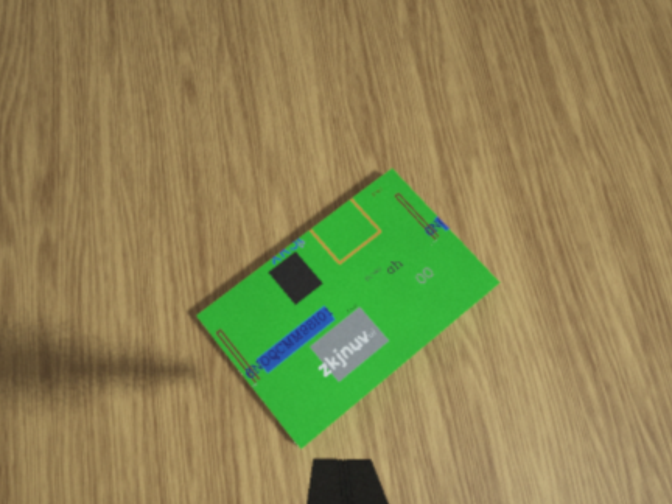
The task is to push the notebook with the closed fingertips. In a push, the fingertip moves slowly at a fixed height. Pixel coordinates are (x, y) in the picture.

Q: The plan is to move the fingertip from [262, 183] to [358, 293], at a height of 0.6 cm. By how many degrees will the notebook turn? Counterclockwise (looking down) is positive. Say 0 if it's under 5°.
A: -16
